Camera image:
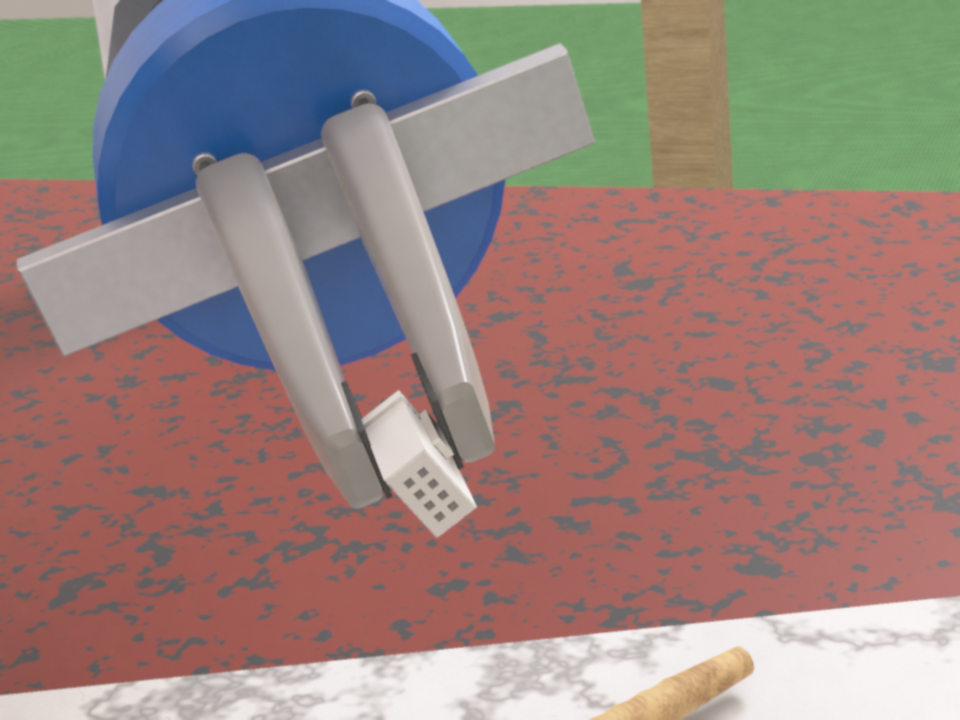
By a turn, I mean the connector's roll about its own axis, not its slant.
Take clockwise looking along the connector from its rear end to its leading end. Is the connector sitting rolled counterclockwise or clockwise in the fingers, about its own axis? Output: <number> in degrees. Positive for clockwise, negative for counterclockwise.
17
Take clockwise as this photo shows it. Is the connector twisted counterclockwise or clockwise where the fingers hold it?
counterclockwise
